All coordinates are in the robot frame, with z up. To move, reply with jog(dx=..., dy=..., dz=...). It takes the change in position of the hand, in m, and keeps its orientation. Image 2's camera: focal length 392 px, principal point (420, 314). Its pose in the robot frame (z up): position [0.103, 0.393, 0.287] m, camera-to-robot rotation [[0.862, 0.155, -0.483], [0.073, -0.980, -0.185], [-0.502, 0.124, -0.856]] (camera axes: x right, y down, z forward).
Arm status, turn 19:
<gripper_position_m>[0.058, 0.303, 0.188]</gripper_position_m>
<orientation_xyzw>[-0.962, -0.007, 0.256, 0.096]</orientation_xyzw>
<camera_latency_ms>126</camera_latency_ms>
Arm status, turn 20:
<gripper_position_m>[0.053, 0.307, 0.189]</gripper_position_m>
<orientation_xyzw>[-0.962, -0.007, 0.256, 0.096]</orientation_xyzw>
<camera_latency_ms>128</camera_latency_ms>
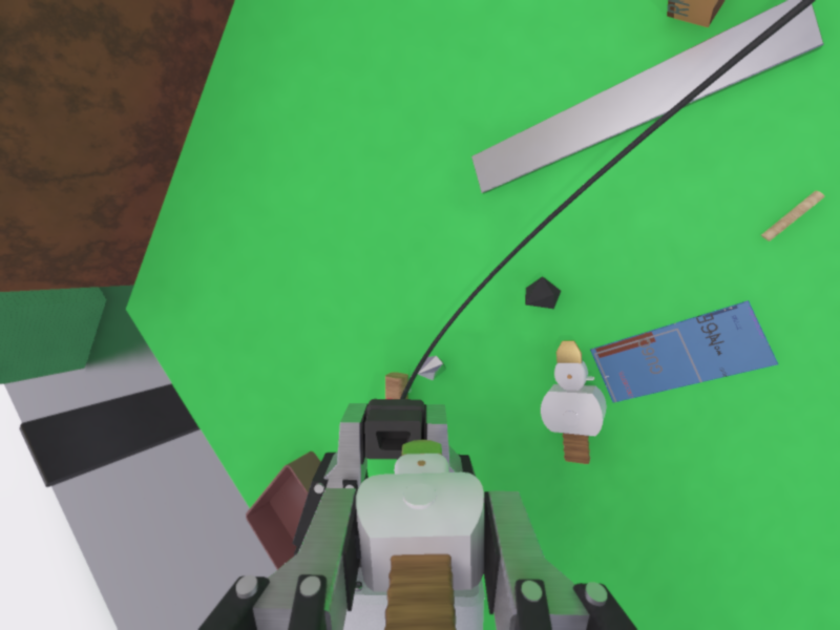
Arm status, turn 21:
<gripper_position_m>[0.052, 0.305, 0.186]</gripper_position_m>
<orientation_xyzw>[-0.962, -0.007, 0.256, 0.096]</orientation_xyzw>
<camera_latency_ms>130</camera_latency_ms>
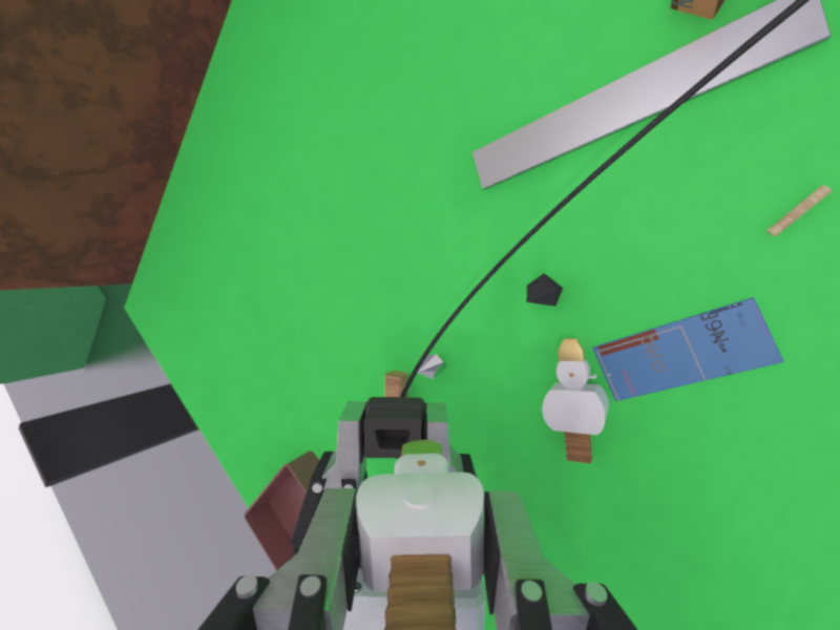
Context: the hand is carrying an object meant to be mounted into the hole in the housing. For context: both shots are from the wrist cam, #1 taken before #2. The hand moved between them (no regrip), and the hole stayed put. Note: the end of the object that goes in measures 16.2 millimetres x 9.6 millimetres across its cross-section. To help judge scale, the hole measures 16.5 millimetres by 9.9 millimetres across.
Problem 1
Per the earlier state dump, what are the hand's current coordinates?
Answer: [0.052, 0.305, 0.186]
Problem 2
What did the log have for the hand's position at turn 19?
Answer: [0.058, 0.303, 0.188]
